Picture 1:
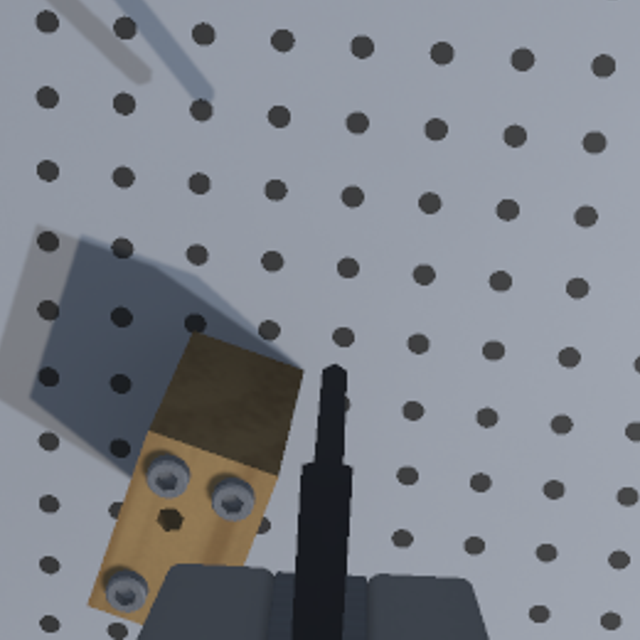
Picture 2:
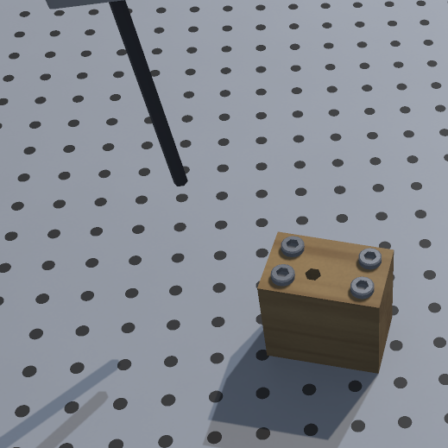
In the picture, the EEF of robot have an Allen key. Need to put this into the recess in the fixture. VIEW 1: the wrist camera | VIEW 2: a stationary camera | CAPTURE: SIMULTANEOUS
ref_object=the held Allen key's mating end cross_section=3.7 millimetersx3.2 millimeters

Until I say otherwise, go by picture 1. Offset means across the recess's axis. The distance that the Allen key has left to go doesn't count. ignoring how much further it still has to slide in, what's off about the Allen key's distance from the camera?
it's too close
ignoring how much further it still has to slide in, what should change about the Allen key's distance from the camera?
make it farther
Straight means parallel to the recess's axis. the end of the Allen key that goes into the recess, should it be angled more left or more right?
right
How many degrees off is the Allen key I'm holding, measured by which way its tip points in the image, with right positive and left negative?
-2°
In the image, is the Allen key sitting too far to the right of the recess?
Yes
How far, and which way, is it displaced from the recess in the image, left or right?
16.0 mm right
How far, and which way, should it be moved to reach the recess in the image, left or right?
16.0 mm left
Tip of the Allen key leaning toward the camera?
No
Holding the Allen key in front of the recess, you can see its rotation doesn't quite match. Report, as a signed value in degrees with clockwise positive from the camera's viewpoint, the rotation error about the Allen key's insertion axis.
-16 degrees
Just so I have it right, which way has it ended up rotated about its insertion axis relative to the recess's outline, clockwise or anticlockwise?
Anticlockwise
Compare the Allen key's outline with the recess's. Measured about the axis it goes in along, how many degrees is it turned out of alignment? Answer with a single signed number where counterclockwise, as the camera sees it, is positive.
+16 degrees
